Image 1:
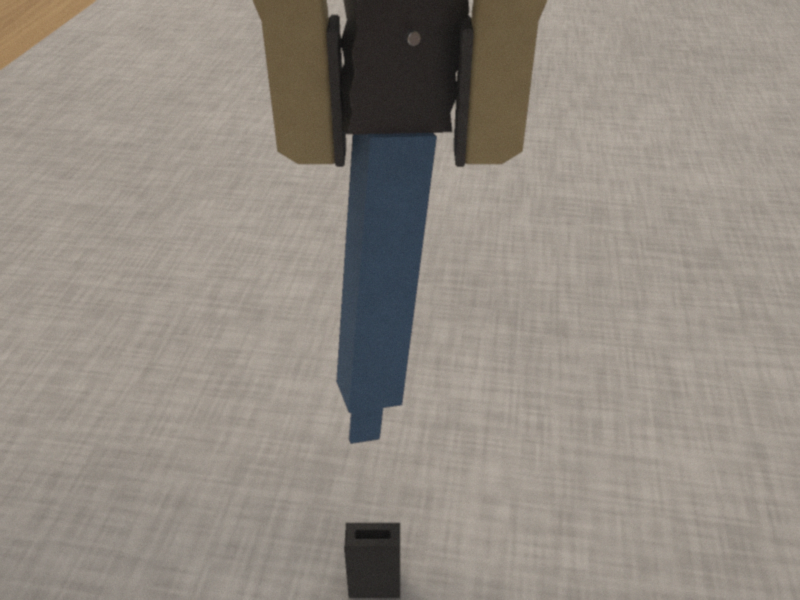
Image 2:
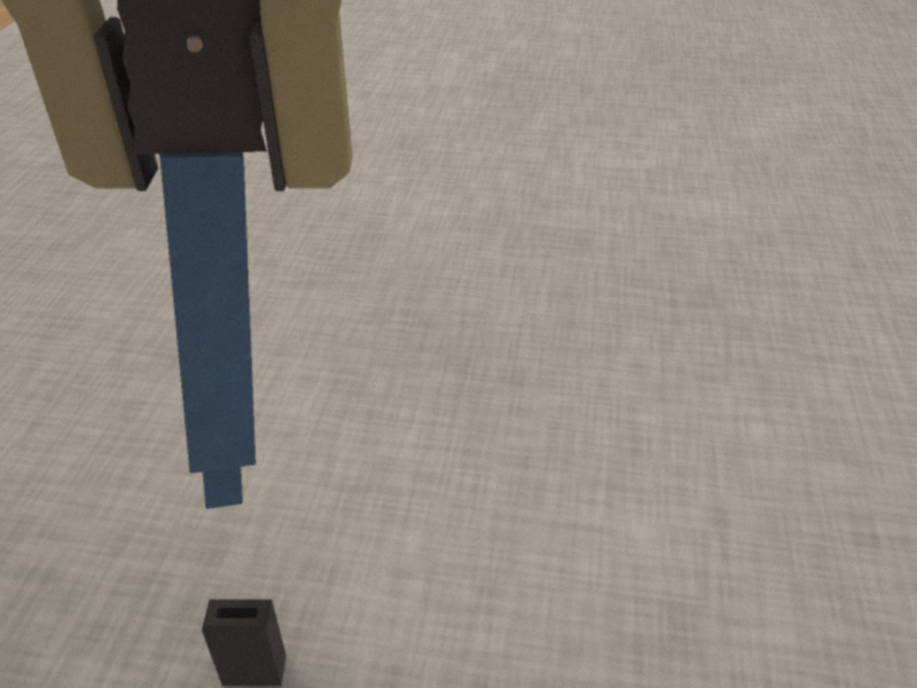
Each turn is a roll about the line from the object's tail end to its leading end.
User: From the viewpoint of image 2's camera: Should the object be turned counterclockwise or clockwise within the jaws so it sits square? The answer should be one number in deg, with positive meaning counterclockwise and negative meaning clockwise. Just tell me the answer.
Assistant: -18

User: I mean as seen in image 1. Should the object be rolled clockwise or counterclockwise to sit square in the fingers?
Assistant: clockwise

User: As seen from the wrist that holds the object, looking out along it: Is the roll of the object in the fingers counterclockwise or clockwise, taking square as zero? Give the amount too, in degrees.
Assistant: 18° counterclockwise
